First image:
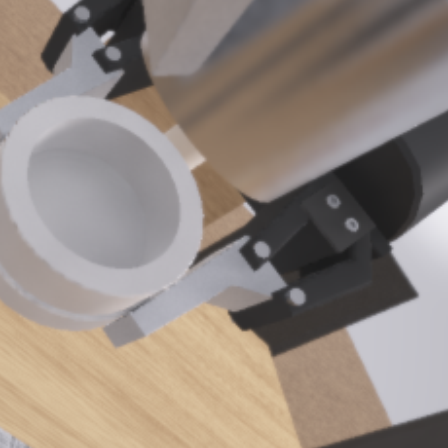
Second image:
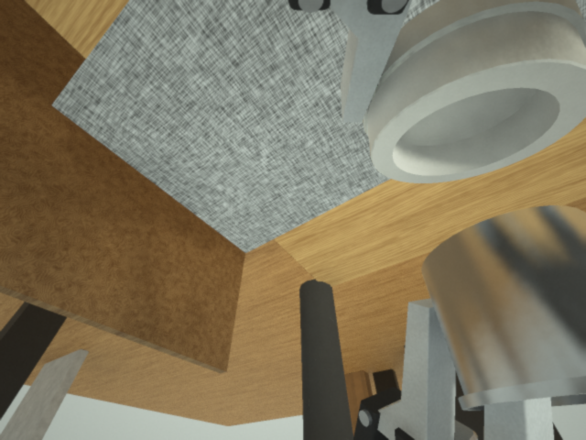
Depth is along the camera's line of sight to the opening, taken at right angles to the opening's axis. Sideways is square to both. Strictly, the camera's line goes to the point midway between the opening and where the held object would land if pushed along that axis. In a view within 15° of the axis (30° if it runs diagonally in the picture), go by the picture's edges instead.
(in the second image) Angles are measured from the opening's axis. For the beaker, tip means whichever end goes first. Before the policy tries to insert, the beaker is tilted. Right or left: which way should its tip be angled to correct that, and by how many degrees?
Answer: Right, 15 degrees

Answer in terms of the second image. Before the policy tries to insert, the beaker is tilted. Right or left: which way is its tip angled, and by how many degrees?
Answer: Left, 15 degrees

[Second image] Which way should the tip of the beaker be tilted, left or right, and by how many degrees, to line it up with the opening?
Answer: Right, 15 degrees

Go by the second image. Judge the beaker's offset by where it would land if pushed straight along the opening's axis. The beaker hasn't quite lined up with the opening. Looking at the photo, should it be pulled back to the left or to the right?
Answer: It should be pulled back to the left.

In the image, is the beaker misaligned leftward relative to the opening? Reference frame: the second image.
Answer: No

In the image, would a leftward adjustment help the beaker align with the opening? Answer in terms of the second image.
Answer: Yes

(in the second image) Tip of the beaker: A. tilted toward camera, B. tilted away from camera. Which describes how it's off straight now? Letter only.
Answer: B

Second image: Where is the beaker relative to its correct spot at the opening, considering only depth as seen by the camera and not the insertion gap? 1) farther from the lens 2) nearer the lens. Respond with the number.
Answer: 1

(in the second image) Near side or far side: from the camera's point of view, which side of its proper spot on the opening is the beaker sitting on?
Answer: Far side

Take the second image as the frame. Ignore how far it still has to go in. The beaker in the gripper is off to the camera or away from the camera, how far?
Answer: Away from the camera, 3.5 mm.
